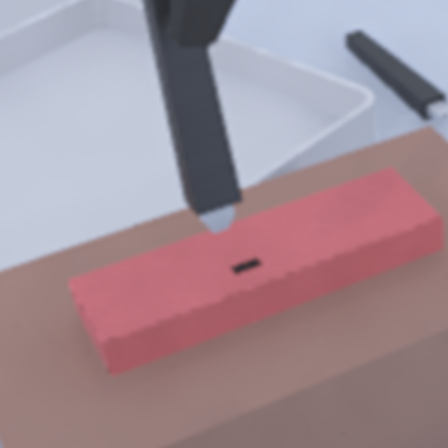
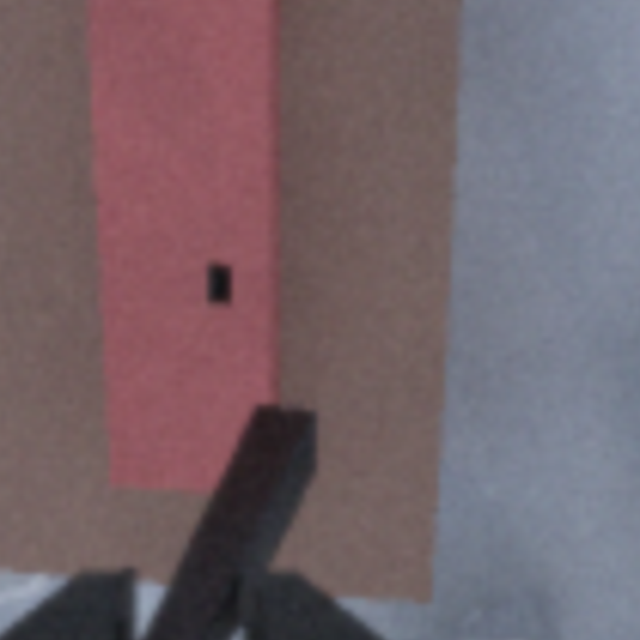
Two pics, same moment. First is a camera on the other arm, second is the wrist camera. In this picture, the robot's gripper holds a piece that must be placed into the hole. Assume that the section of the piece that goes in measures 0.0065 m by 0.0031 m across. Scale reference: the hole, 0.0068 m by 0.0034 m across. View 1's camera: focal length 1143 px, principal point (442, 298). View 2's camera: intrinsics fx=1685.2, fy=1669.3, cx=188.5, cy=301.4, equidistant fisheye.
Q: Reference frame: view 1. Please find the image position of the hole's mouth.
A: (246, 266)

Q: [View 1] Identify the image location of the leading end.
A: (220, 229)

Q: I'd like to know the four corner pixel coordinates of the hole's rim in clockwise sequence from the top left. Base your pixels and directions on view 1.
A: (229, 267), (257, 257), (263, 264), (235, 275)

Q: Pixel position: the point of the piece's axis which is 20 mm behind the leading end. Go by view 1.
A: (200, 141)

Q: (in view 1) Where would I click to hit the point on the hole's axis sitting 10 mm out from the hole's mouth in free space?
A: (240, 231)

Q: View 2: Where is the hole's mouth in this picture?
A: (219, 285)

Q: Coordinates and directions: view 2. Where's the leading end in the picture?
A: (297, 415)

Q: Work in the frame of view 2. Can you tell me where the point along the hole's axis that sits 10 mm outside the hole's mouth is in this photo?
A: (209, 315)

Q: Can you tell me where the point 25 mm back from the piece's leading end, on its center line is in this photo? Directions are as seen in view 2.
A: (250, 511)

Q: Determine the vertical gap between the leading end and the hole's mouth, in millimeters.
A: 22.6

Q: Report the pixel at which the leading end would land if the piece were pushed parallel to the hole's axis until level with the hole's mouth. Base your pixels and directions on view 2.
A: (313, 340)

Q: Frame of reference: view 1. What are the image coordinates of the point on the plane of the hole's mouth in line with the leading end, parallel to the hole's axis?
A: (236, 312)

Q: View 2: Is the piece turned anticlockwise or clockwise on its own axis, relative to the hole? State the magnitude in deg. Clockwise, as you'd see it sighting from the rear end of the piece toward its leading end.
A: Unclear from this view: somewhere between 17° clockwise and 16° anticlockwise. I'd look again from closer, or from another side.

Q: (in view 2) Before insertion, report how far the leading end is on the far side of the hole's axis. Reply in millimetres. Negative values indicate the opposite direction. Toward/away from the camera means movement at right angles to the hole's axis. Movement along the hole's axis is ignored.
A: 4.8

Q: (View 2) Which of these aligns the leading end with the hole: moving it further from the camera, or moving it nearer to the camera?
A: nearer

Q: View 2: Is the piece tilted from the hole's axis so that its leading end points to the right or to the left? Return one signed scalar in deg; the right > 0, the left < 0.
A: 7

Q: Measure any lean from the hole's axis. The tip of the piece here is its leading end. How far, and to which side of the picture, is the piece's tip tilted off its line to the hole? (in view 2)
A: 7° to the right

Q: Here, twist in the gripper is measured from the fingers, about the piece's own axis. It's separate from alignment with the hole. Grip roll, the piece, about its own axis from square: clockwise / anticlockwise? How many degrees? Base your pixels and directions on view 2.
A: Can't tell exactly from this view: somewhere between 16° clockwise and 16° anticlockwise. A closer look or another angle would help.
